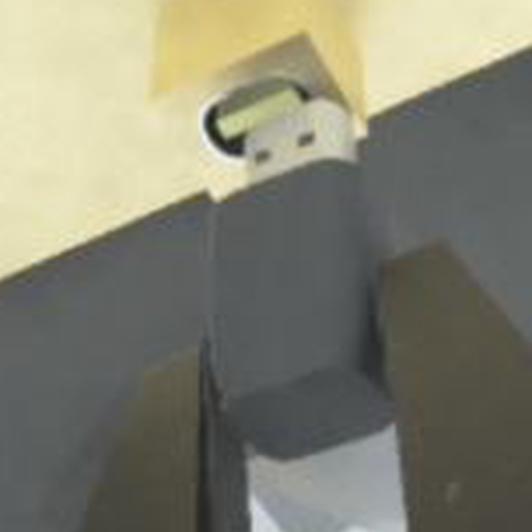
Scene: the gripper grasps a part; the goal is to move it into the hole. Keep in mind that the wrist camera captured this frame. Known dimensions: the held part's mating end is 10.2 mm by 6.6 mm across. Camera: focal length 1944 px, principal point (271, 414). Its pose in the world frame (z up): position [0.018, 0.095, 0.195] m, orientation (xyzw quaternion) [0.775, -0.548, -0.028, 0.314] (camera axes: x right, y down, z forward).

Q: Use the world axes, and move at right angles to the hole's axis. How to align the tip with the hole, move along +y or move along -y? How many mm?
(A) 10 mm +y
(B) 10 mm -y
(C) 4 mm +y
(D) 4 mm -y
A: C

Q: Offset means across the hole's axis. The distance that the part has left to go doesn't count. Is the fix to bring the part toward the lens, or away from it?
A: Toward the lens, 1 mm.

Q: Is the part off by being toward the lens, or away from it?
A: Away from the lens, 1 mm.

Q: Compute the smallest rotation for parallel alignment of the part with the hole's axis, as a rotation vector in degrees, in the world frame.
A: [-5, 9, -3]

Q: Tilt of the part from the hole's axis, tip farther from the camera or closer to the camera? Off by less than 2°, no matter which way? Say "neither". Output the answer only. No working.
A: closer

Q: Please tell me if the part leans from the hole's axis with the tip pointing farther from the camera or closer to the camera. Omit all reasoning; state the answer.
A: closer

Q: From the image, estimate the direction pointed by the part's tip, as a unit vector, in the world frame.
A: [0.43, -0.09, -0.90]

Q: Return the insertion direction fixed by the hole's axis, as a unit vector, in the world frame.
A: [0.27, -0.20, -0.94]

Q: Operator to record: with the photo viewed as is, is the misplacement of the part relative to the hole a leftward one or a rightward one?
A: Rightward

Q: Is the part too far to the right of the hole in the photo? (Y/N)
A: Y
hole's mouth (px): (259, 118)
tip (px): (299, 132)
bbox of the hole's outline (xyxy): [202, 76, 315, 158]
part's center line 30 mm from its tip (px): (309, 384)
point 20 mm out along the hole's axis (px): (258, 248)
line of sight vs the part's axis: 45°
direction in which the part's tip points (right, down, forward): [-0.02, -0.80, 0.60]
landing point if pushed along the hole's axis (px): (299, 126)
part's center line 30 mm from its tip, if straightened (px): (304, 338)
